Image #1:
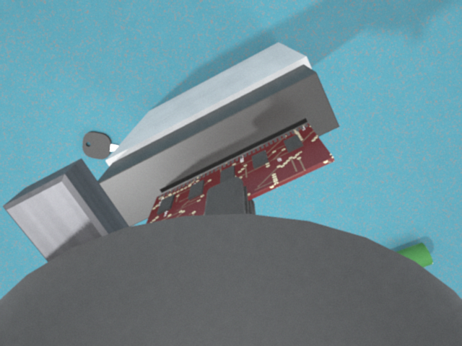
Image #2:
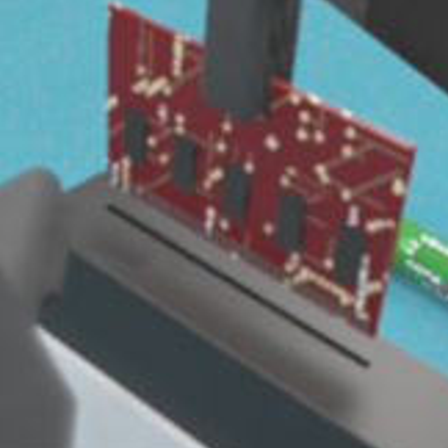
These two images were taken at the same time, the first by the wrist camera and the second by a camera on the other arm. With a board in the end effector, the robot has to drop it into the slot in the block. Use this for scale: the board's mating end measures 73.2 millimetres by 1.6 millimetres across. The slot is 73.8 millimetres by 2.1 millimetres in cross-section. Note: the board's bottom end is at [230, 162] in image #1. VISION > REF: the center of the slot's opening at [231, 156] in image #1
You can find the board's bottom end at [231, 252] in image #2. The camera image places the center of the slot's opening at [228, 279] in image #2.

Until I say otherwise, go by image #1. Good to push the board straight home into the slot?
Yes. It's lined up and straight, so guide it straight in.

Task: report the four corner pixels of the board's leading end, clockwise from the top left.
[159, 195], [304, 124], [306, 127], [161, 198]

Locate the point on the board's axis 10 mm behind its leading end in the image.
[230, 171]

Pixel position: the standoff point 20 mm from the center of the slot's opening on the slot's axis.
[231, 173]

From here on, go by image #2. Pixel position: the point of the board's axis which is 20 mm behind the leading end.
[239, 171]

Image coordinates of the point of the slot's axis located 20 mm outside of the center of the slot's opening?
[235, 202]

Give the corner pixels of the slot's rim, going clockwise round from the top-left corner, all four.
[107, 209], [114, 205], [368, 361], [361, 366]

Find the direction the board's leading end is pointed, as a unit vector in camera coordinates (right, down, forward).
[-0.02, 0.74, 0.67]

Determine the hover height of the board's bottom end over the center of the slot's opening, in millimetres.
7.4

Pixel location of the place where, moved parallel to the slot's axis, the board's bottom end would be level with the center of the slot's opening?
[228, 280]

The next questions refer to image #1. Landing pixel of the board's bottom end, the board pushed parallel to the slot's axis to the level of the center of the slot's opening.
[230, 157]
